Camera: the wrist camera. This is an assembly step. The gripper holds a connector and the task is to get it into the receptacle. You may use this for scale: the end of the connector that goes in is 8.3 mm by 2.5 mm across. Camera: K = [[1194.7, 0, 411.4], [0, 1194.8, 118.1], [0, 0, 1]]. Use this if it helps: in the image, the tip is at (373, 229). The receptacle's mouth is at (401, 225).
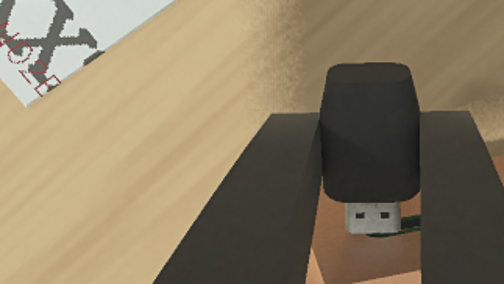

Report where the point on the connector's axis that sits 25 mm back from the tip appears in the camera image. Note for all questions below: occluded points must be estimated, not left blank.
(369, 80)

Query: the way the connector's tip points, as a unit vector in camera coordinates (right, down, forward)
[0.01, 0.88, 0.47]

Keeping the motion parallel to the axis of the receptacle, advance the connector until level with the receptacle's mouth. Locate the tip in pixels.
(373, 233)

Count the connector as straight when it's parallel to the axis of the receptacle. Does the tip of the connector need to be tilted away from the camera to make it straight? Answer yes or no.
no

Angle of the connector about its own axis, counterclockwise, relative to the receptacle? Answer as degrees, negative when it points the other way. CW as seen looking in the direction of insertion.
-13

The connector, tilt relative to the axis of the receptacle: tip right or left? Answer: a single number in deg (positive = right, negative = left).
-5

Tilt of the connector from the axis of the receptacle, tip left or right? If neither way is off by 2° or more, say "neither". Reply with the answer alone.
Left

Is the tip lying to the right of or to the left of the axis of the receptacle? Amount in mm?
Left, 4.3 mm

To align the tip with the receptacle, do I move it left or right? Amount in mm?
Right, 4.3 mm

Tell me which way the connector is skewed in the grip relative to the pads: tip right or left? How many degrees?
0°

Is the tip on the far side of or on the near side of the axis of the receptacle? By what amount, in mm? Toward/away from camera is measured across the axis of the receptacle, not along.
Near side, 1.3 mm

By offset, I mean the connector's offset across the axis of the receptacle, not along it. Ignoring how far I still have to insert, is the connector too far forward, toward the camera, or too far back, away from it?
It's too far forward.
